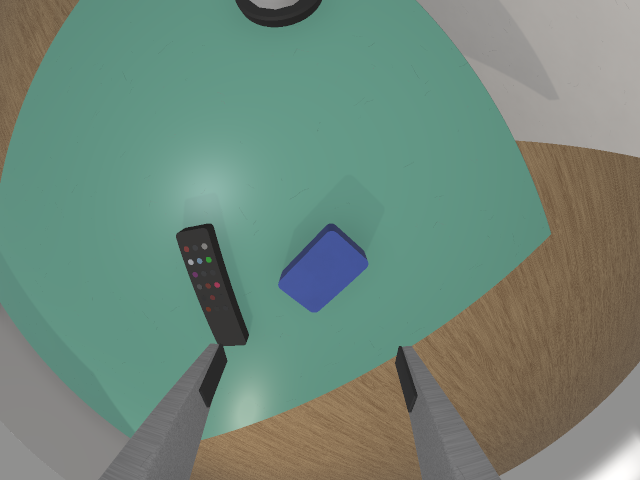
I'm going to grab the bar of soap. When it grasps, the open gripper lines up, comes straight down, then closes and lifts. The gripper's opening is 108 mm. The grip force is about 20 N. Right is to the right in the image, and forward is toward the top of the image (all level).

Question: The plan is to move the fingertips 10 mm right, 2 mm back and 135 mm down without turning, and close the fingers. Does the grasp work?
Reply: Yes

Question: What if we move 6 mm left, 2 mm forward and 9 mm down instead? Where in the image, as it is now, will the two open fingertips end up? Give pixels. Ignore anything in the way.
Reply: (220, 340) and (385, 343)

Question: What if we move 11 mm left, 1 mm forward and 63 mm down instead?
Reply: (235, 298) and (366, 300)

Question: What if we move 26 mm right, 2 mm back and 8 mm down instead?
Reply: (267, 348) and (430, 344)

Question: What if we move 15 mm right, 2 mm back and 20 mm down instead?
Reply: (253, 336) and (410, 335)

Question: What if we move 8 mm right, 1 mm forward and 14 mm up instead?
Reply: (231, 367) and (415, 367)

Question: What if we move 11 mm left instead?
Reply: (209, 350) and (379, 356)

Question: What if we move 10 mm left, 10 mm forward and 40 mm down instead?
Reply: (226, 305) and (373, 307)

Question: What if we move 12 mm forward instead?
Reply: (221, 338) and (399, 340)
